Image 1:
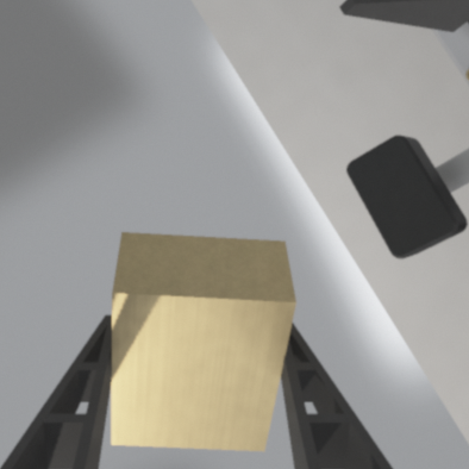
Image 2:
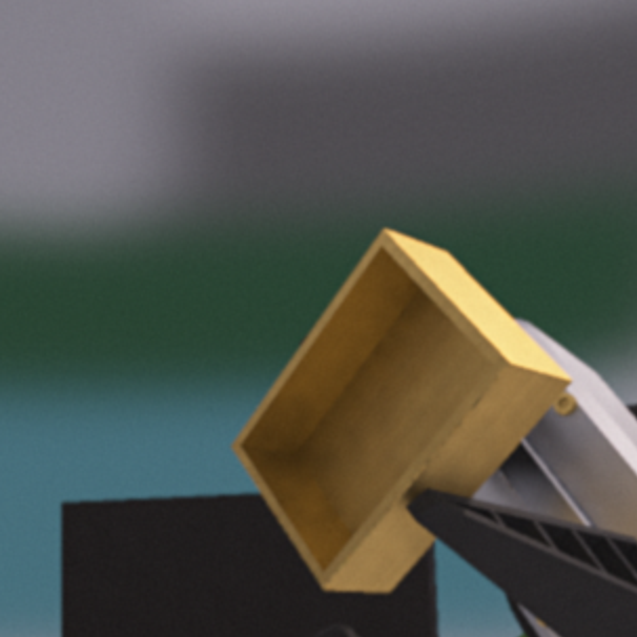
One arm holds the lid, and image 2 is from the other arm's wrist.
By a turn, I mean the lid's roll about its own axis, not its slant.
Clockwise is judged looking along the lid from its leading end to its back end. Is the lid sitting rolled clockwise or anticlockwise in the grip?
Anticlockwise

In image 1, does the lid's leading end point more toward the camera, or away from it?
Away

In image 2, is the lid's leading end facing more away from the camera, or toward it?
Toward

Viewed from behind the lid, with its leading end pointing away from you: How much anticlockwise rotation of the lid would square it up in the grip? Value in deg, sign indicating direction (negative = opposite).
4

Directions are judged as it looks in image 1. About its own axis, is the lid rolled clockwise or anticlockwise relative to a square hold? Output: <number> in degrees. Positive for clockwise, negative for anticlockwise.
4

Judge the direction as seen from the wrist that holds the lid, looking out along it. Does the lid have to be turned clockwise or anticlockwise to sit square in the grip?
Anticlockwise
